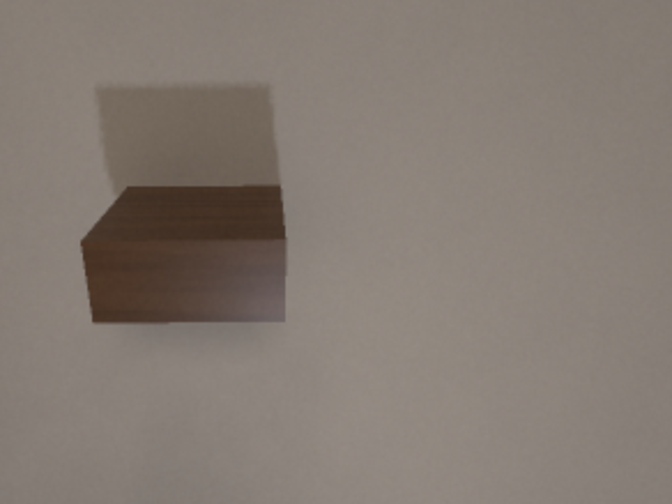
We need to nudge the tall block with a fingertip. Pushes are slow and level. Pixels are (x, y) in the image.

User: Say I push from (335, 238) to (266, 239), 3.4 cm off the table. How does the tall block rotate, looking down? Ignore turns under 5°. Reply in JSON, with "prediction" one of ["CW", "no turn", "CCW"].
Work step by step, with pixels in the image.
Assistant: In the image, it goes mostly left.
The center of mass is at (197, 246). Projected to the push's height, it's at (199, 240).
The push's line passes through the center of mass.
Pushing left, through the center of mass, slides it with almost no turn.
Answer: {"prediction": "no turn"}
